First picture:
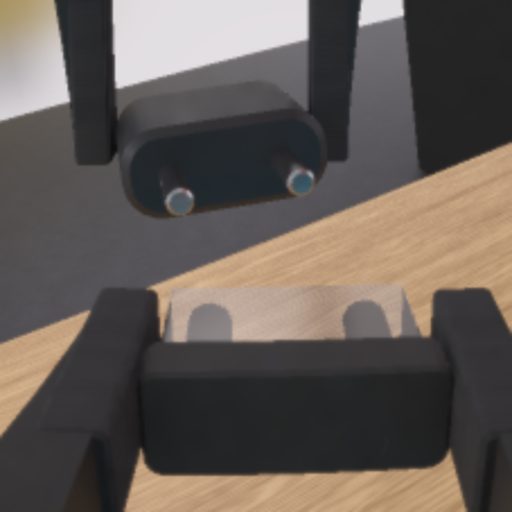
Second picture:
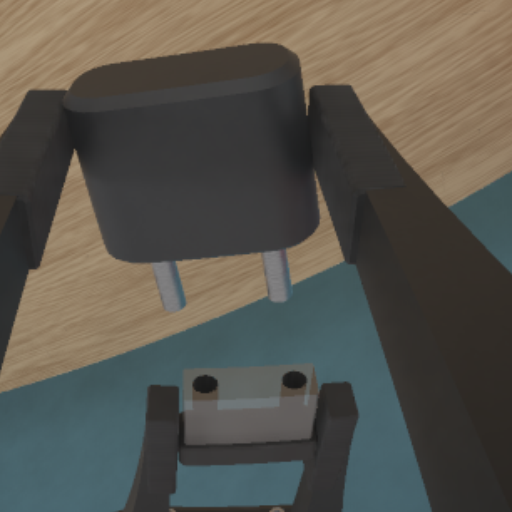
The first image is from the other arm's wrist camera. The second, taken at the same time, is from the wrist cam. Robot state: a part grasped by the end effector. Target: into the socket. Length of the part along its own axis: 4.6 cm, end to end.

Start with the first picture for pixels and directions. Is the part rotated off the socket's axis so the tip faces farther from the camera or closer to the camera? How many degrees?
0°

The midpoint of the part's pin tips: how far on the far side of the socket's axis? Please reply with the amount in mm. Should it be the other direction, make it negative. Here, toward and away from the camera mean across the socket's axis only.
-6.9

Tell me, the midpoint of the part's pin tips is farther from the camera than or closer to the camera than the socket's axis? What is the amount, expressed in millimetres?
6.9 mm closer

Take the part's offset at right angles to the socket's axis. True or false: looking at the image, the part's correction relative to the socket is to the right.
True

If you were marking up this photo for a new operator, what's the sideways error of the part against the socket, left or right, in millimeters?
Left, 5.5 mm

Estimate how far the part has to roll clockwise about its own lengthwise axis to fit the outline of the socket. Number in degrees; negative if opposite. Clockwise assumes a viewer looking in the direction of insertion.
-6

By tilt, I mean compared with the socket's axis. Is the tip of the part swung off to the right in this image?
Yes.

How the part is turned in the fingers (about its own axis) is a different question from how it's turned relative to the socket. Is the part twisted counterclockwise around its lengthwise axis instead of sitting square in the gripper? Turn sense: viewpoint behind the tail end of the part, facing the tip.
no
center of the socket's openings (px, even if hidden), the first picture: (287, 321)
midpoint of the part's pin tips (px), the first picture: (241, 193)
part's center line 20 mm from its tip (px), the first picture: (223, 159)
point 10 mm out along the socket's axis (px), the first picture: (284, 288)
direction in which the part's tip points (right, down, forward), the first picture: [0.22, 0.26, -0.94]
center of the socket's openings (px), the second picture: (250, 382)
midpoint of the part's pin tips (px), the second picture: (227, 301)
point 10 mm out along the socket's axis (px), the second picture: (252, 351)
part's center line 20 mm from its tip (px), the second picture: (208, 213)
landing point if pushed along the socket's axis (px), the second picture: (224, 407)
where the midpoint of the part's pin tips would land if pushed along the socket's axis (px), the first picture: (239, 271)
